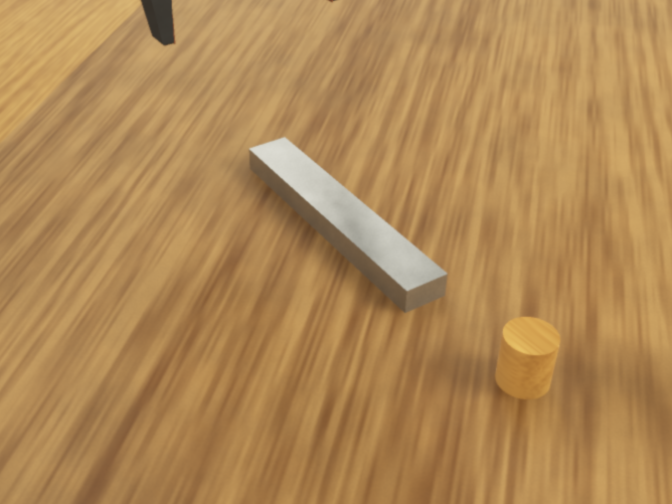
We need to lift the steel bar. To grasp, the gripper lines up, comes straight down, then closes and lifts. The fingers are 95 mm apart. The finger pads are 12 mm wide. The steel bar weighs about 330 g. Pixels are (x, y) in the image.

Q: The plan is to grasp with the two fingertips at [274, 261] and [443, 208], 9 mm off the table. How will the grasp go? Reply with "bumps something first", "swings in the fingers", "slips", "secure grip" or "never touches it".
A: secure grip
